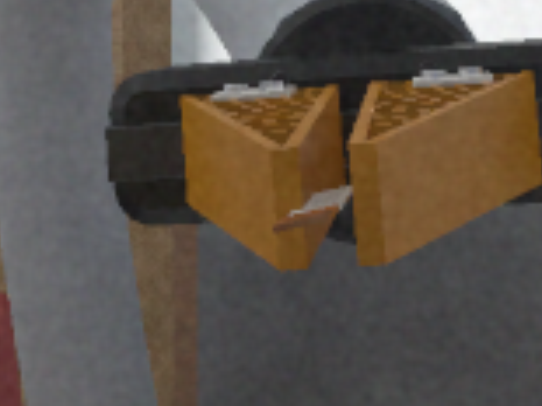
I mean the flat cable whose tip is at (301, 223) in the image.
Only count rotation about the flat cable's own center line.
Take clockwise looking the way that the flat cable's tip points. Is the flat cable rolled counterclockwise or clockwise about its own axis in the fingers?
clockwise
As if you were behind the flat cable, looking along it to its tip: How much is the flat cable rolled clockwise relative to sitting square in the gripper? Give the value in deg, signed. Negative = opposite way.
10
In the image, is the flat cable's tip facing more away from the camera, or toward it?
toward
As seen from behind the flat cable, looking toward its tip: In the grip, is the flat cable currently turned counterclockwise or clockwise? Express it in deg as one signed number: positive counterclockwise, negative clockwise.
-10
